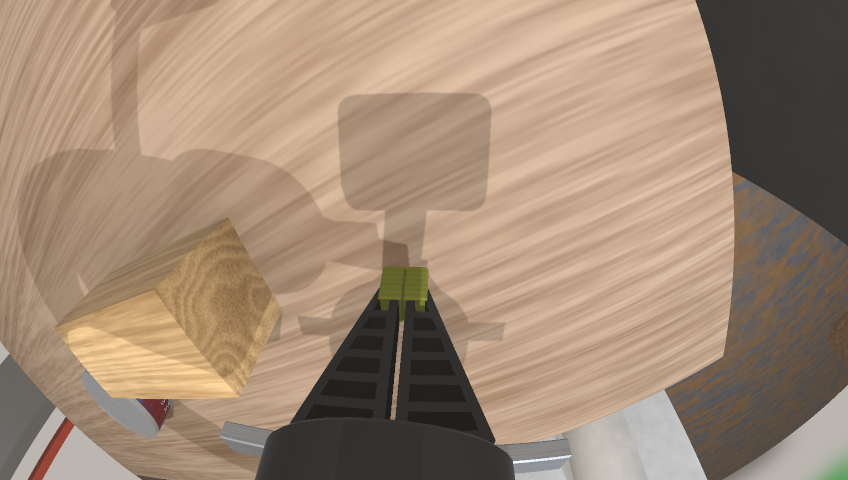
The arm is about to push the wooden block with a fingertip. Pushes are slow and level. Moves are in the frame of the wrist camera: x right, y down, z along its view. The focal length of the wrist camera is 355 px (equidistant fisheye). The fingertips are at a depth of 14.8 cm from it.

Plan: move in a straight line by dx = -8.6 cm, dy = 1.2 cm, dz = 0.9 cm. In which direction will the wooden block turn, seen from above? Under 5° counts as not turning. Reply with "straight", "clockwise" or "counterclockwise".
straight

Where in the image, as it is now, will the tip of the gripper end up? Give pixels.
(235, 297)

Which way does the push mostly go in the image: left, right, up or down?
left

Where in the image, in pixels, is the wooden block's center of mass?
(154, 321)

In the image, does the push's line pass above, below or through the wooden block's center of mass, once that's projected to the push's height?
Through it
